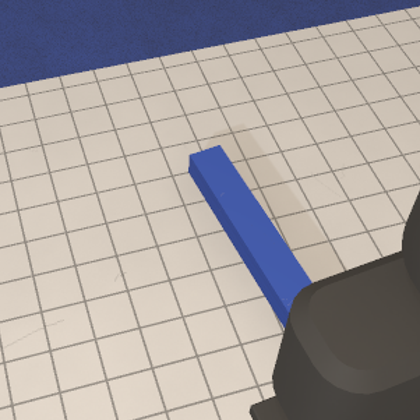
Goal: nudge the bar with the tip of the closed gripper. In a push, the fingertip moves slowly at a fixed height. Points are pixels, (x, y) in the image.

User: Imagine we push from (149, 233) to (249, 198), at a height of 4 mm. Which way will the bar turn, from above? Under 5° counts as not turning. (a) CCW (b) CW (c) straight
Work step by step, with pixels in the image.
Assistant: In the image, it goes mostly right.
The center of mass is at (265, 254).
The push's line passes above the center of mass.
Pushing right, above the center of mass, turns it clockwise.
Answer: b
